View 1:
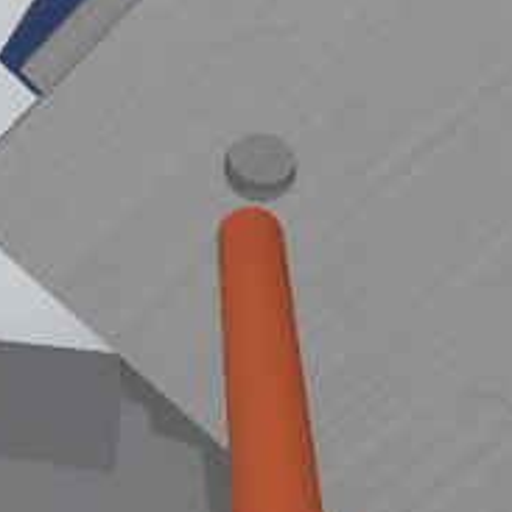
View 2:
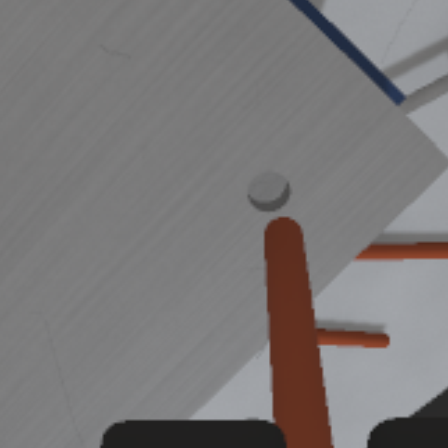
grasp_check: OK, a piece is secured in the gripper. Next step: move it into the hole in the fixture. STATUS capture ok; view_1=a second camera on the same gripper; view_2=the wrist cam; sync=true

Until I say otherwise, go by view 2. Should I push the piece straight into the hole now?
Not yet. Tilt the piece's rear end 5° right, pivoting on its tip. Then slide it straight in.
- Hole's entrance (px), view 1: (260, 168)
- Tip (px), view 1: (250, 237)
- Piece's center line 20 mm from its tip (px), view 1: (264, 380)
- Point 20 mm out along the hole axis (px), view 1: (241, 285)
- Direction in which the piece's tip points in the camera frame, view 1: [-0.03, -0.49, 0.87]
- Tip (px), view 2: (283, 235)
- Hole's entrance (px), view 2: (269, 191)
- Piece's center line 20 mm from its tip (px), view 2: (291, 318)
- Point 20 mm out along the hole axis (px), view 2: (292, 254)
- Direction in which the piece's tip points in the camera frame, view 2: [-0.03, -0.49, 0.87]
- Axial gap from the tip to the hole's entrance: 13 mm
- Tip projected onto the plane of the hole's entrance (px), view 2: (268, 194)
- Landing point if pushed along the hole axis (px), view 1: (261, 163)
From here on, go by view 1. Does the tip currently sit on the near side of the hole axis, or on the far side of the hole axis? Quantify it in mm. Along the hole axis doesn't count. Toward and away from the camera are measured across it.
0 mm
